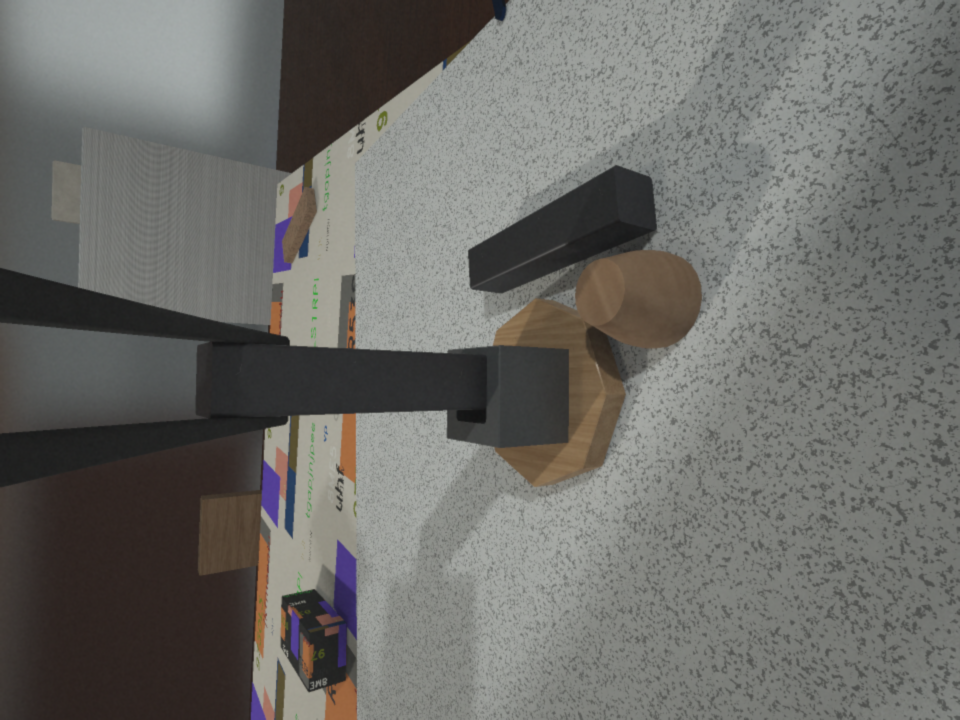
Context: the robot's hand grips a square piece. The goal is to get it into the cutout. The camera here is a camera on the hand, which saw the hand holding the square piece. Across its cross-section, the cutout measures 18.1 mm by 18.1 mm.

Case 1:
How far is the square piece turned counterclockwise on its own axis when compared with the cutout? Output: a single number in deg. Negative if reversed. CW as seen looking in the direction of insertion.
0
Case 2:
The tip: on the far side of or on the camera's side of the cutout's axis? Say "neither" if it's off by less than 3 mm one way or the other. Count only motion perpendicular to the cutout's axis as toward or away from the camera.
neither
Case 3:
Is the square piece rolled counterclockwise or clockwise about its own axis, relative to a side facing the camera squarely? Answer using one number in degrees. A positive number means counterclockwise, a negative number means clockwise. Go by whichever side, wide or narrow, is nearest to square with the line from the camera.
0
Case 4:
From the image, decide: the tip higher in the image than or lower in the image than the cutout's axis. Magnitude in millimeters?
higher, 4.4 mm
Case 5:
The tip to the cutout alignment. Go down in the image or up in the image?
down
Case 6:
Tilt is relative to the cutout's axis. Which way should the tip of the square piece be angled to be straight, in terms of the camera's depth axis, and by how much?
Toward the camera, 4°
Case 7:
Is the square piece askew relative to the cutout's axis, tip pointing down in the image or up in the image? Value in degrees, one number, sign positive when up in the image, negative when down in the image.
0
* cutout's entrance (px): [470, 395]
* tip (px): [470, 381]
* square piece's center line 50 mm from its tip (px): [323, 380]
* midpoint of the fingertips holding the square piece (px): [282, 380]
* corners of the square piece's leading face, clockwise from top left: [455, 356], [486, 354], [486, 409], [454, 407]
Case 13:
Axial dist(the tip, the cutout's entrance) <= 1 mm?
yes
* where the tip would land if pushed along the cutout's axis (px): [472, 381]
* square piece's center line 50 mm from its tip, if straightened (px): [319, 380]
